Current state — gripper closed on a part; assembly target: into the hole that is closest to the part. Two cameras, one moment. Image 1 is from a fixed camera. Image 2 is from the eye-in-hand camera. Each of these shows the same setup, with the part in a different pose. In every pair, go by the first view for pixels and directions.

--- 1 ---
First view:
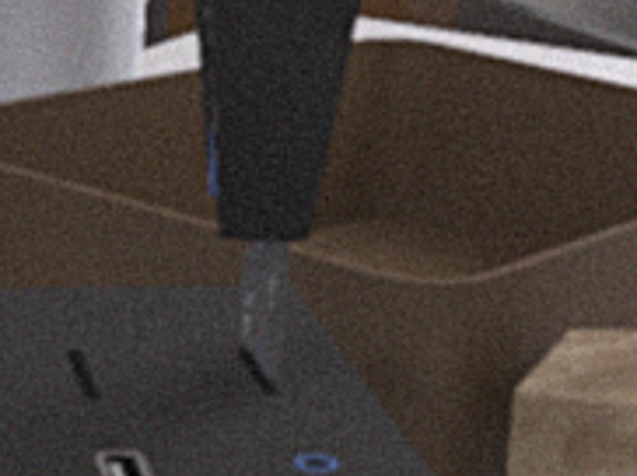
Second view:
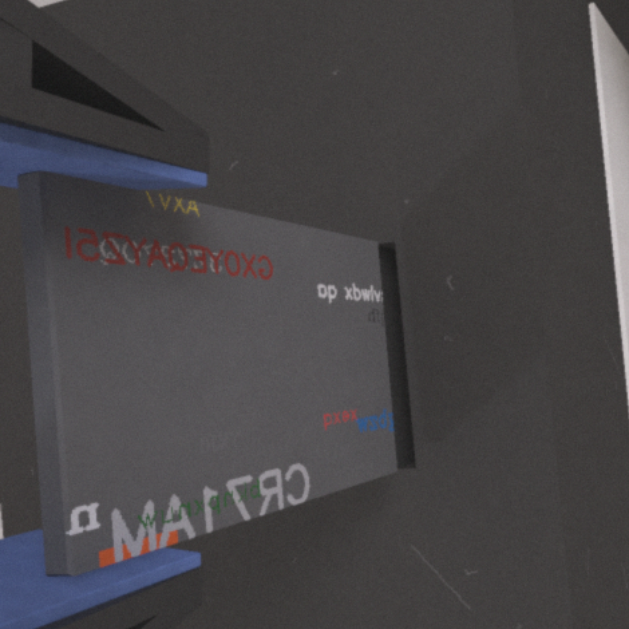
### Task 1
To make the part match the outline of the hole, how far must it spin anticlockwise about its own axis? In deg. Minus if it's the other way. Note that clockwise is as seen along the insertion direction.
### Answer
0
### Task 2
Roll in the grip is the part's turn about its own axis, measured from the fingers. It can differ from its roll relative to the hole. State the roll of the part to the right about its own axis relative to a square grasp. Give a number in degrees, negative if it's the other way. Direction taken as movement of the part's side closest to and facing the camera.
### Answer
8
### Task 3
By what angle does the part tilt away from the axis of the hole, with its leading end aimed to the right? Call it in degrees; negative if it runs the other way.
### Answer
0
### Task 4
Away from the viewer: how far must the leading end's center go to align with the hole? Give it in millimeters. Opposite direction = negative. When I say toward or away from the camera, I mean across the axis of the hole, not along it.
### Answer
0.0
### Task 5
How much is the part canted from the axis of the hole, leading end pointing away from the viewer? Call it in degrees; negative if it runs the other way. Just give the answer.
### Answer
-1
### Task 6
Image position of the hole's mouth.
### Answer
(257, 370)

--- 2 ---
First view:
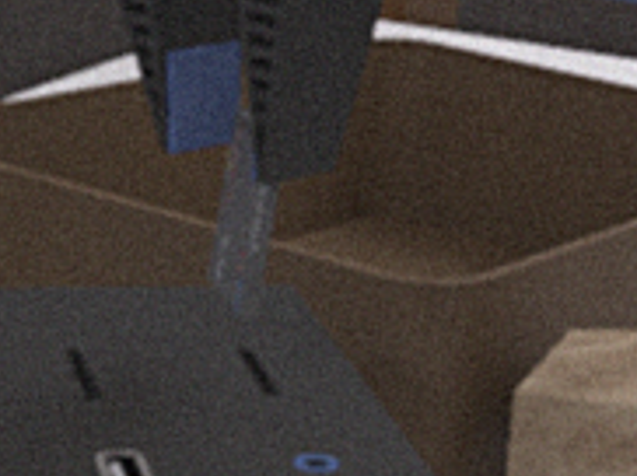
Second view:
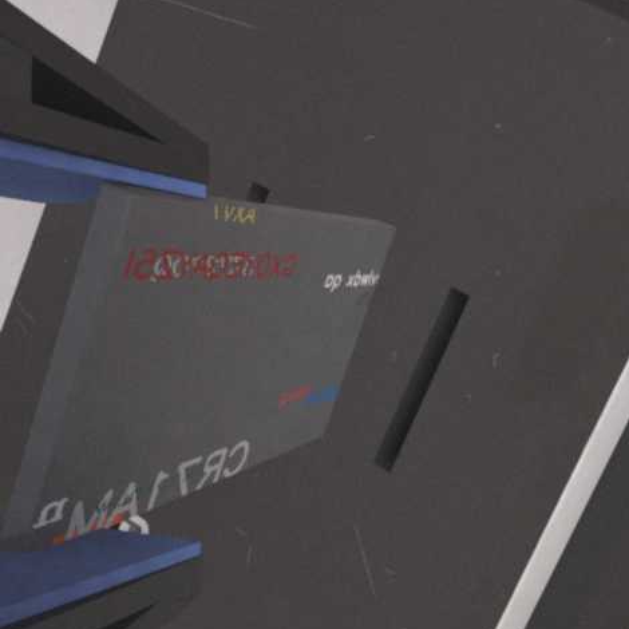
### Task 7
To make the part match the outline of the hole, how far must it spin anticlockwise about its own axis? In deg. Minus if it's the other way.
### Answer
-4
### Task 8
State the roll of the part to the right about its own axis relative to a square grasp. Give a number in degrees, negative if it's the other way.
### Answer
-21
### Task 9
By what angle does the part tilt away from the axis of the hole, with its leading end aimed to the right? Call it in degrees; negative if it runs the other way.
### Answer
-5
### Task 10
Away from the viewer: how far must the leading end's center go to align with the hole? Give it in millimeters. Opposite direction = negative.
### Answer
-4.2
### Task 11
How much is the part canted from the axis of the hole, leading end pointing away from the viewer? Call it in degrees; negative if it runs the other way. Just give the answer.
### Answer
-1
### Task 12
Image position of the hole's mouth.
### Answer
(257, 370)
